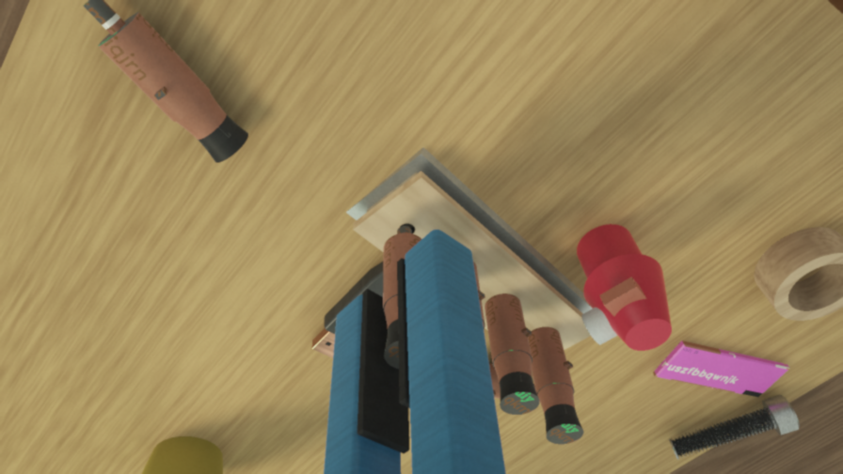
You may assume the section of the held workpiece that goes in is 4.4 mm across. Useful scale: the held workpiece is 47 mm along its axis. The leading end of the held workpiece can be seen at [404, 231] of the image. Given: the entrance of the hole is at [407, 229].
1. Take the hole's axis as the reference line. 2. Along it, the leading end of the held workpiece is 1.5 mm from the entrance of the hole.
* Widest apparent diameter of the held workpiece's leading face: 15 px
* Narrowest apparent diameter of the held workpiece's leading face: 11 px
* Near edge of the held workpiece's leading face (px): [404, 225]
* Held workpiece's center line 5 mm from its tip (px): [404, 242]
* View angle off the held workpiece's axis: 40°
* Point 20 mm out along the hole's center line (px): [408, 276]
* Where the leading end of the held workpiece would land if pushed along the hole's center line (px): [404, 227]
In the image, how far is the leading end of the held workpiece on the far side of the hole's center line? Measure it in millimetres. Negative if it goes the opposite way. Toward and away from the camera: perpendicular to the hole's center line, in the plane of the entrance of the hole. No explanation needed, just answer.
-0.7
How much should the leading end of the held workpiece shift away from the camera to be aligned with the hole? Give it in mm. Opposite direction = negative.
0.7
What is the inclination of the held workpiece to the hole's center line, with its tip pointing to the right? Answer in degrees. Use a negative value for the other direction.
-1
